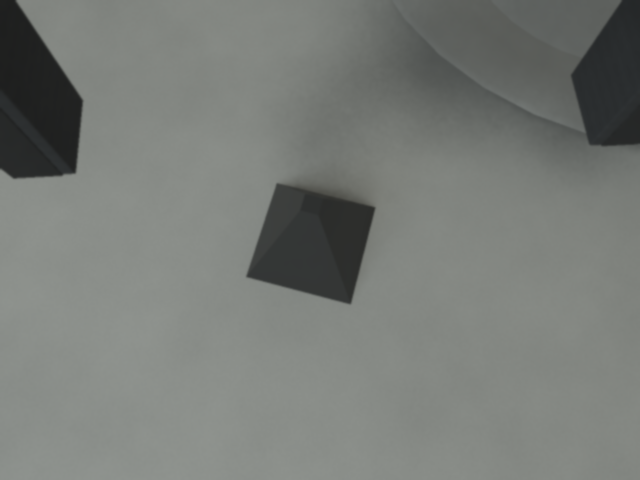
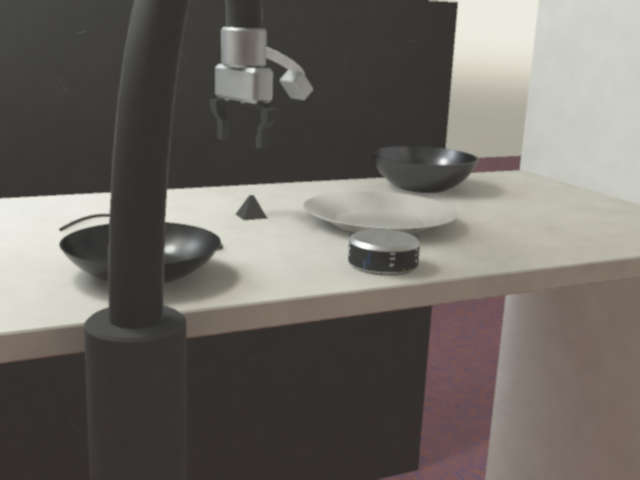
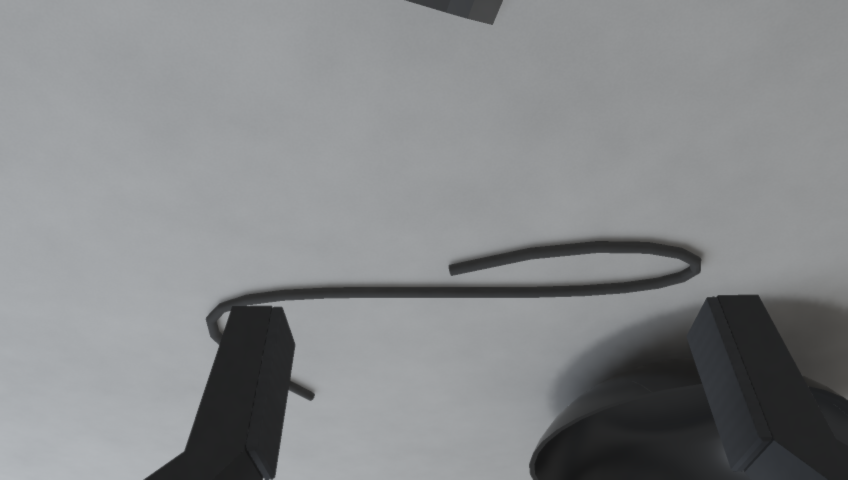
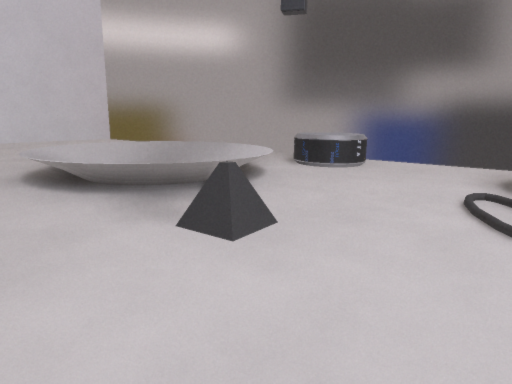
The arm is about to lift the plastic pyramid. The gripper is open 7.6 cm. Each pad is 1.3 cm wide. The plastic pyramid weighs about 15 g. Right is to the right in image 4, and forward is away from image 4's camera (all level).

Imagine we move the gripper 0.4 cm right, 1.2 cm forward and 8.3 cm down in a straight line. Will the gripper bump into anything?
No
